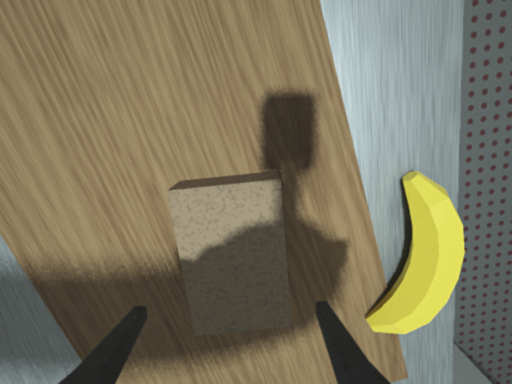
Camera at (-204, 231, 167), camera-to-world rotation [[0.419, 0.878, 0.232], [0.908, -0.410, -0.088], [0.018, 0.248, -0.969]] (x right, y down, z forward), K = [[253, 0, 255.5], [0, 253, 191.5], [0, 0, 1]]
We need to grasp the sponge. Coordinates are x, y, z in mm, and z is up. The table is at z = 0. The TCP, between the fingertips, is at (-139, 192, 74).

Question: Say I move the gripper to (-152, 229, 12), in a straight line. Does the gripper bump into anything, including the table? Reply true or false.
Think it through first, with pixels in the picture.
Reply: Path of the gripper's tip: (231, 309) to (283, 204)
Height above the table: 74 mm to 12 mm
After 56 mm, a finger hits the sponge at (207, 219).
Answer: true

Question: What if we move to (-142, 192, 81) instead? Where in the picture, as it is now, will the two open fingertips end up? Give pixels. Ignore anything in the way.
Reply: (135, 316) and (316, 311)

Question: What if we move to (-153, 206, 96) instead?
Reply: (136, 308) and (357, 302)

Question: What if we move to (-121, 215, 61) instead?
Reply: (219, 302) and (366, 298)

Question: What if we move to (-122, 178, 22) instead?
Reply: (173, 281) and (284, 278)

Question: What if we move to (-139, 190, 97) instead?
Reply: (116, 360) and (327, 354)
